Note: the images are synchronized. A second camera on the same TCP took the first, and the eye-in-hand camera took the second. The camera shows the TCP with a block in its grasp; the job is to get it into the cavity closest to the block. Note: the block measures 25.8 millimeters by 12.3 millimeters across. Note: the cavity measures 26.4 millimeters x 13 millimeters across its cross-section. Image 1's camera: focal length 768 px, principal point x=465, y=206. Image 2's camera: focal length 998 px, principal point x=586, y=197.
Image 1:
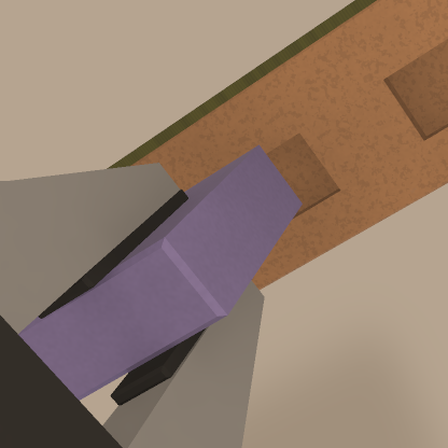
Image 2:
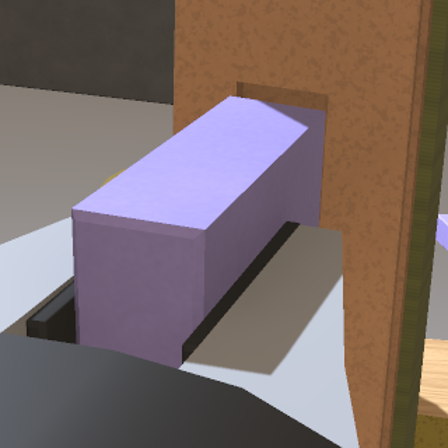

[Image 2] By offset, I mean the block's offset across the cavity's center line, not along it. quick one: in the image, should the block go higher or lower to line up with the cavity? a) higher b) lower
b

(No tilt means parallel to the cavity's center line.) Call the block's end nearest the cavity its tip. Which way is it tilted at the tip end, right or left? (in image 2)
right

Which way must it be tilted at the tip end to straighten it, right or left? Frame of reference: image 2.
left

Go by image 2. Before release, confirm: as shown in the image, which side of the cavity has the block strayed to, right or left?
Right

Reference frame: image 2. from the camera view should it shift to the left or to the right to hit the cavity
to the left

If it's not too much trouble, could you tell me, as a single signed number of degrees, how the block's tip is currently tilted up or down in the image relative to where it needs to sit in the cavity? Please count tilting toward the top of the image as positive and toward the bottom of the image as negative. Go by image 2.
+3°

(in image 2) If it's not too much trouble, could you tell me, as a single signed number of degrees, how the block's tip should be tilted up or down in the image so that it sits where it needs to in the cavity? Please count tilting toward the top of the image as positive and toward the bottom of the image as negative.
-3°
